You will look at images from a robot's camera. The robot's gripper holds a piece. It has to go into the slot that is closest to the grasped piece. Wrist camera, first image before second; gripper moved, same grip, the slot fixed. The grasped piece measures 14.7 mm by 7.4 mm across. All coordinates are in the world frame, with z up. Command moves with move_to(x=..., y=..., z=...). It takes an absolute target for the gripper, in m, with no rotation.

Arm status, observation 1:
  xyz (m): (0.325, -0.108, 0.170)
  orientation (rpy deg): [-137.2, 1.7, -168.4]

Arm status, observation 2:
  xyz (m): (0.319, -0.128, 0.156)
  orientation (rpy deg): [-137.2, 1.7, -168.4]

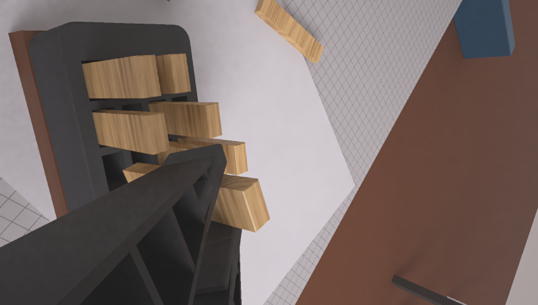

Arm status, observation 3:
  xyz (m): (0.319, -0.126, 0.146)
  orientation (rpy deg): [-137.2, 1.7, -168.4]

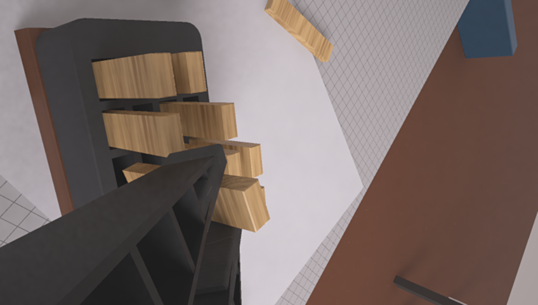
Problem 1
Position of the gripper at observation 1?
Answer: (0.325, -0.108, 0.170)
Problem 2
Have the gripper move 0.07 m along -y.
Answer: move_to(x=0.319, y=-0.196, z=0.146)
